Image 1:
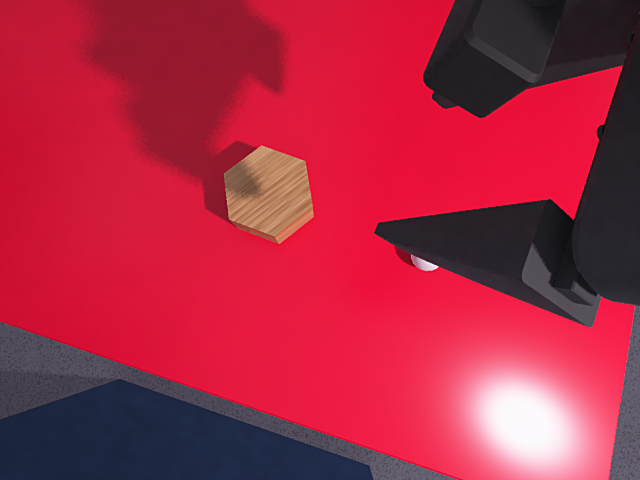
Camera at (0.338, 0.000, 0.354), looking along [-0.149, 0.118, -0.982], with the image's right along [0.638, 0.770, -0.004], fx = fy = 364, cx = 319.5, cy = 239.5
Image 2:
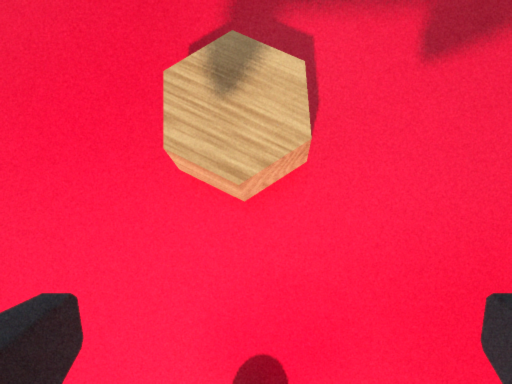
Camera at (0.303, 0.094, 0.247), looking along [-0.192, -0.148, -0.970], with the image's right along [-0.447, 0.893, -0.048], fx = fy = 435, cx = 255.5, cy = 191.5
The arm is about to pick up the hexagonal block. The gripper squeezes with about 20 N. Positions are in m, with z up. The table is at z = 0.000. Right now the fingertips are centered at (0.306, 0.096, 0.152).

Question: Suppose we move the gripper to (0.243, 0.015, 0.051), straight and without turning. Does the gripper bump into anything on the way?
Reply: No

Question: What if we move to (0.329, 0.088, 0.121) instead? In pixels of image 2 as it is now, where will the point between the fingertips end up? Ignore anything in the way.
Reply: (214, 377)

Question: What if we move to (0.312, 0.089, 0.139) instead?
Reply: (242, 324)

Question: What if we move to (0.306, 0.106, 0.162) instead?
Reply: (327, 347)

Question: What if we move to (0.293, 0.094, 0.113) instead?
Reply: (291, 268)

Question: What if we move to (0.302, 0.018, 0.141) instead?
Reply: (16, 162)

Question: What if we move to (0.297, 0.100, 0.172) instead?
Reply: (323, 283)

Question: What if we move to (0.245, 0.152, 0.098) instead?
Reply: (505, 221)
